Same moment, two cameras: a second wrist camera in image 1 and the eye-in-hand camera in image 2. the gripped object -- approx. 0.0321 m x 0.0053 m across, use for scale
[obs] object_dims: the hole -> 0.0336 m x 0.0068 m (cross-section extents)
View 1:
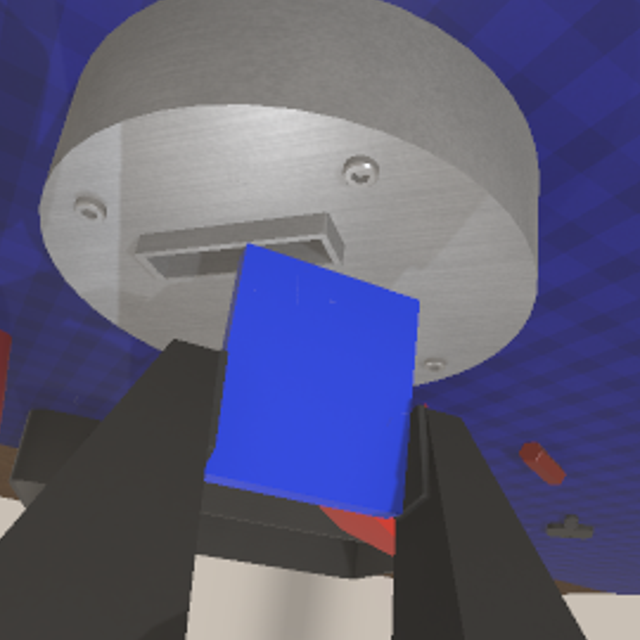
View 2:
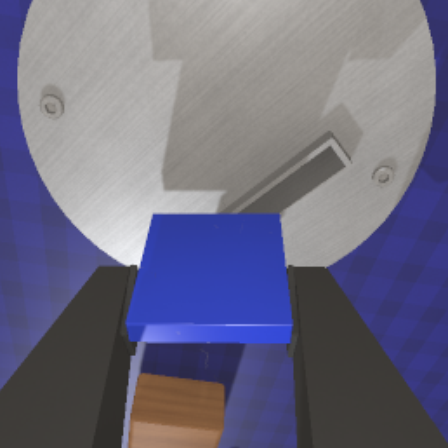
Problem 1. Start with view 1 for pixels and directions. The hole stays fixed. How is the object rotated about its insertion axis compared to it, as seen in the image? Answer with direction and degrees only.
clockwise 41 degrees
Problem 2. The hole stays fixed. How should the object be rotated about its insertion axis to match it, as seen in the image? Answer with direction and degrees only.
counterclockwise 41 degrees
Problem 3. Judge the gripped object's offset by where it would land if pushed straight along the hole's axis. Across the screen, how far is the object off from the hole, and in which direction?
16.9 mm to the right
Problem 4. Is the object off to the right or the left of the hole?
It's off to the right.
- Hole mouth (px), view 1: (236, 261)
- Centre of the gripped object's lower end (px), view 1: (332, 279)
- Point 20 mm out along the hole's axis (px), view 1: (216, 363)
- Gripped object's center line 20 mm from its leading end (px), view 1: (317, 383)
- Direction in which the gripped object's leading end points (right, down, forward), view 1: [0.12, -0.94, 0.33]
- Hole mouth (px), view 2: (280, 198)
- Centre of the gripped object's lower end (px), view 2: (216, 222)
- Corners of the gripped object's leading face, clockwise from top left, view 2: (152, 213), (279, 213), (278, 231), (155, 230)
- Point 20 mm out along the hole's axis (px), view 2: (285, 245)
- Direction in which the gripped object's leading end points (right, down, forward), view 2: [0.03, -0.68, 0.73]
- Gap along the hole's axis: 1.4 mm
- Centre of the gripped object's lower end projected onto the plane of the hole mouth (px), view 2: (216, 219)
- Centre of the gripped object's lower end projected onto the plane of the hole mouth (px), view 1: (332, 272)
